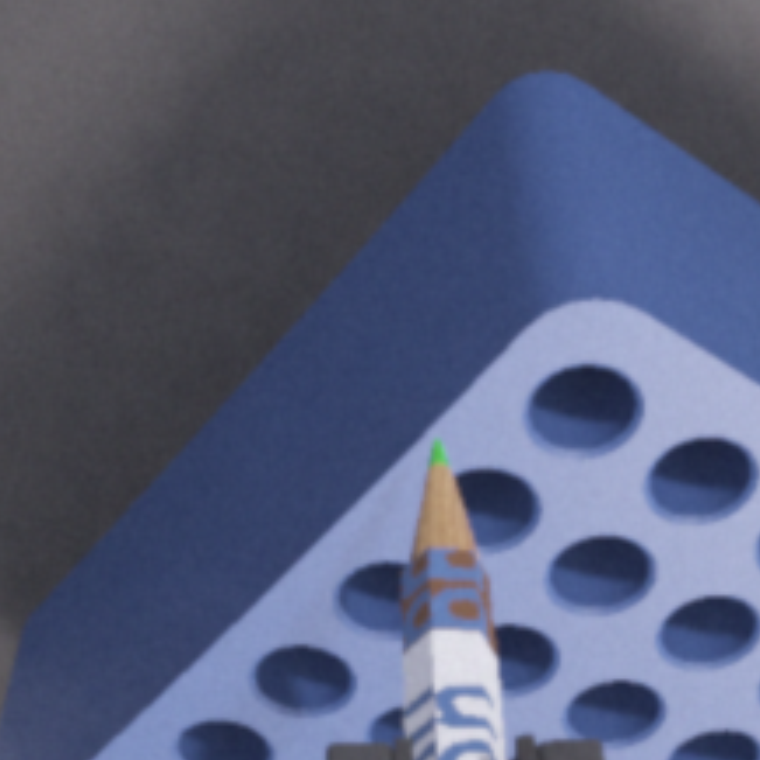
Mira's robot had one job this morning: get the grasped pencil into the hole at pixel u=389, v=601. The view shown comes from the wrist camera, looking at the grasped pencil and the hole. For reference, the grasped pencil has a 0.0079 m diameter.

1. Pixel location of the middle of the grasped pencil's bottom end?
(437, 441)
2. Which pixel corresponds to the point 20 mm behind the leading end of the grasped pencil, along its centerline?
(445, 585)
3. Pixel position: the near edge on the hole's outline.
(388, 565)
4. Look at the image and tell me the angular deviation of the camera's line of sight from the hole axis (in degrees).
43°
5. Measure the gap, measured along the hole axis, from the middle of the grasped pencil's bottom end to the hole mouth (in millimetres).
4.3 mm
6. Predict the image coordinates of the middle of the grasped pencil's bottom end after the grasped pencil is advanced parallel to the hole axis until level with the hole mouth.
(436, 415)
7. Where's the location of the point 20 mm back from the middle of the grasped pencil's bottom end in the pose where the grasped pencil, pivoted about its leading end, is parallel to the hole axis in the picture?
(442, 576)
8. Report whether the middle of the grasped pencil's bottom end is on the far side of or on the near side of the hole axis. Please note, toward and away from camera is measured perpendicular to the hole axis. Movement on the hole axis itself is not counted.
near side
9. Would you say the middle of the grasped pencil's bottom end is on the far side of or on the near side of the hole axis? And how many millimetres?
near side, 25.7 mm
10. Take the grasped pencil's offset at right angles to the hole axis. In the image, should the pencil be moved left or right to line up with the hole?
Left
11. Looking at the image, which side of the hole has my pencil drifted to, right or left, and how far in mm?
Right, 5.2 mm
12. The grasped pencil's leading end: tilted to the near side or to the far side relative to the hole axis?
near side
